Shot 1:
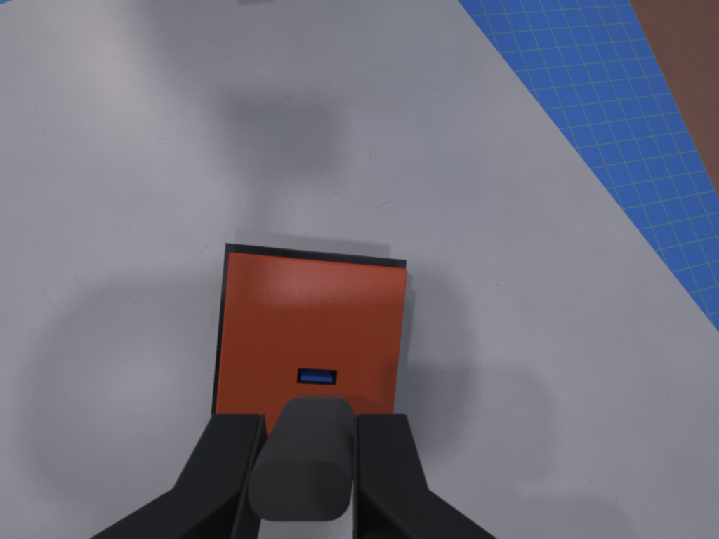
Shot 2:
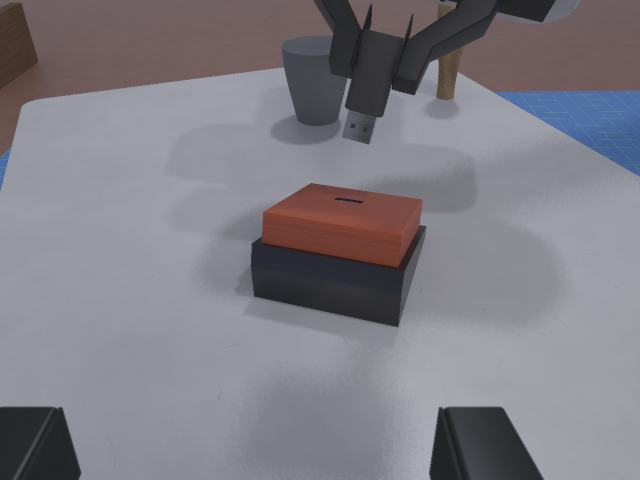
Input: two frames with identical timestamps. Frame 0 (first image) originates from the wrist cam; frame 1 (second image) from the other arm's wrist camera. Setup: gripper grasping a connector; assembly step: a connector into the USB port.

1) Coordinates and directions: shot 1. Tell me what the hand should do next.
Swing the connector's tail end 9° right and 3° away from the camera, pivoting on its tip. Roll it 5° clockwise, as seen from its tail end. Move the connector 1.2 mm away from the camera. Then guide it straight in.

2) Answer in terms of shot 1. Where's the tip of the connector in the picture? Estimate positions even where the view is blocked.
(321, 401)

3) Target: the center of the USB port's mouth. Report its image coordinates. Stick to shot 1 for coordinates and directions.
(317, 376)

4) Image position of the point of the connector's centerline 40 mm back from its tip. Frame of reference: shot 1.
(302, 479)

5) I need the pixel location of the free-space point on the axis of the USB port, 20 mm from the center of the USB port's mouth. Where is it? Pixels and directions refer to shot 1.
(322, 397)

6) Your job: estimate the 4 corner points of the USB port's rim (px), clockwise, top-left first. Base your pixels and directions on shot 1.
(297, 367), (337, 370), (336, 385), (296, 383)

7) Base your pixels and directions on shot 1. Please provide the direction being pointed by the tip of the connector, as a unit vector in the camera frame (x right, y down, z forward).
[0.00, -0.03, 1.00]

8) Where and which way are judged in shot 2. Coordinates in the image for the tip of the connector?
(356, 140)

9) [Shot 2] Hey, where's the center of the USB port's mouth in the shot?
(349, 200)

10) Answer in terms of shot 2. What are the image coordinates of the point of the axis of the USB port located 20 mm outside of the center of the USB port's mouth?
(353, 155)

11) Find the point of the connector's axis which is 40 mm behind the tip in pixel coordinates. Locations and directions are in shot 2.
(381, 42)

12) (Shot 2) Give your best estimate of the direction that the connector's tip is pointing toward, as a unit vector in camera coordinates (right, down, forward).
[-0.22, 0.91, 0.35]

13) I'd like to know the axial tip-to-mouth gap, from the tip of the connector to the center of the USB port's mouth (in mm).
26.7 mm

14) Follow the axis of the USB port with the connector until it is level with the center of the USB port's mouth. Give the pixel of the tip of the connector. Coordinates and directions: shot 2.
(350, 201)

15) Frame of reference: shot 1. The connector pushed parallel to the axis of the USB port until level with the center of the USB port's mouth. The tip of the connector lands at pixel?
(314, 373)

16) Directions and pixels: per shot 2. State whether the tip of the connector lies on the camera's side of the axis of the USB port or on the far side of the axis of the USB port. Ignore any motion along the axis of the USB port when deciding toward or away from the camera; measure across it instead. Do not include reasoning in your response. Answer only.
Camera's side

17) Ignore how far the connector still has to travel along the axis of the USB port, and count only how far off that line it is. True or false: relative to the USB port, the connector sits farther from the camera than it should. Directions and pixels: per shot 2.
False

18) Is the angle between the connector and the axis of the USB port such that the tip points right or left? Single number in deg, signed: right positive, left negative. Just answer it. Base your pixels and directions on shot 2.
-9

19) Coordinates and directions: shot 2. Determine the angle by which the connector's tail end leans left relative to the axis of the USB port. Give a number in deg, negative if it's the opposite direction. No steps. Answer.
-9
